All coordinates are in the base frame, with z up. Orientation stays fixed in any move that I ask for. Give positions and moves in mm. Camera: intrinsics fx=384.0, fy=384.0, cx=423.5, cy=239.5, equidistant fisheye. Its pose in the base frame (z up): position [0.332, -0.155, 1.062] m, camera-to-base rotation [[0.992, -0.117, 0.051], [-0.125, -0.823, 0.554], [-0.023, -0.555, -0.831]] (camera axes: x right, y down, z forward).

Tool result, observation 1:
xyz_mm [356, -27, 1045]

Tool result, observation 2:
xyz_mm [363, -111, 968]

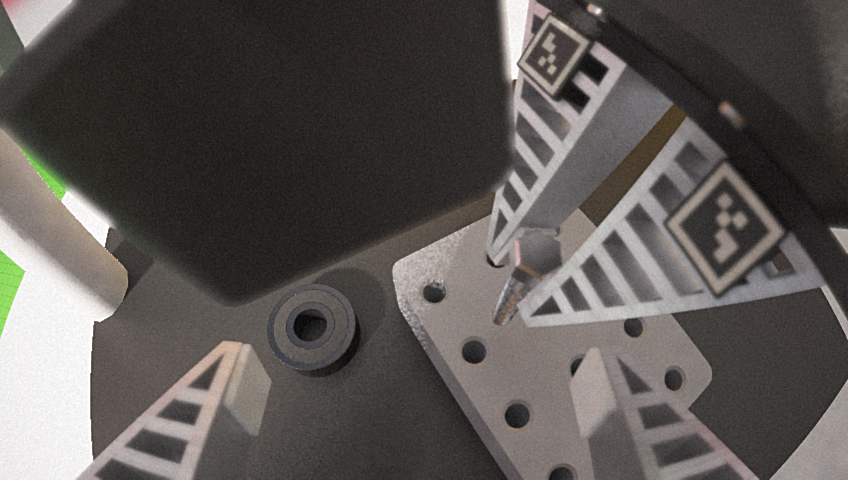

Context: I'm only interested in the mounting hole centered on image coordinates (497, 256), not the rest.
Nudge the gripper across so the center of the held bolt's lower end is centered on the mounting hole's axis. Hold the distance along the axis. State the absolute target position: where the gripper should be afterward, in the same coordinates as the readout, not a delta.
[370, -80, 968]
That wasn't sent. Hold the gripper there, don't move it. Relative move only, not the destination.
[0, 0, 0]
